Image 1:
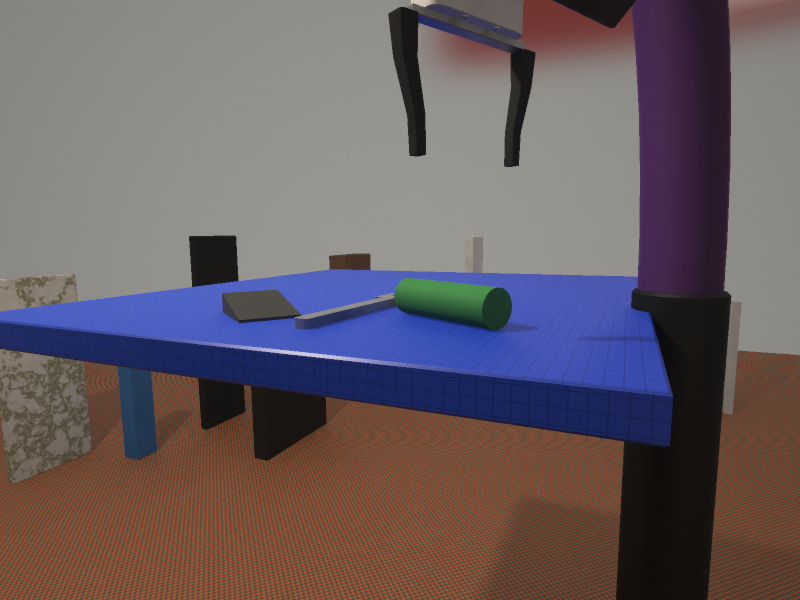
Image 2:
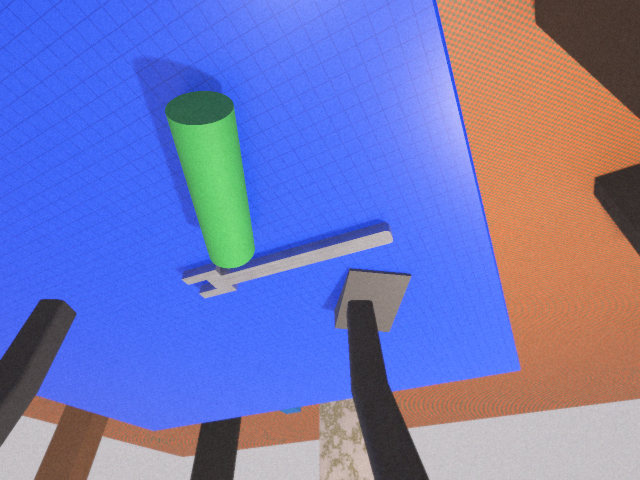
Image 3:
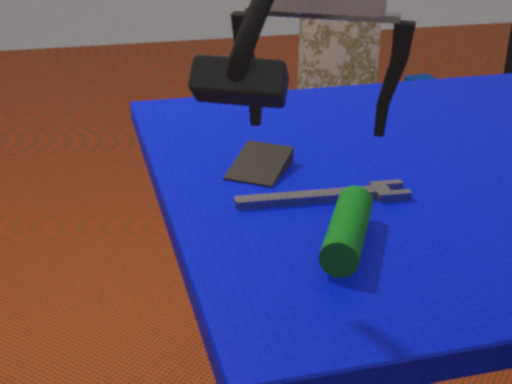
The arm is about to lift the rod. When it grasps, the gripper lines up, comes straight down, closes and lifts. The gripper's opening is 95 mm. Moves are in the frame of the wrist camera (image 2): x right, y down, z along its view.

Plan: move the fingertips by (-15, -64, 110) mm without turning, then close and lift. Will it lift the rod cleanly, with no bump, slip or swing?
Yes

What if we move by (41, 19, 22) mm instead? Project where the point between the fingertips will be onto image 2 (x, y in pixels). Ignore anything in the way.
(328, 344)

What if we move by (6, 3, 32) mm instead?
(245, 300)

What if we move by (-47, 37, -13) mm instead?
(46, 434)

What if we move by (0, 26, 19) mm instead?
(224, 363)

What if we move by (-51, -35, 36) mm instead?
(120, 214)

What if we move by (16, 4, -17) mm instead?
(245, 332)

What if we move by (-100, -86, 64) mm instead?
(55, 119)

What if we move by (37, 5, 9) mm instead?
(317, 317)
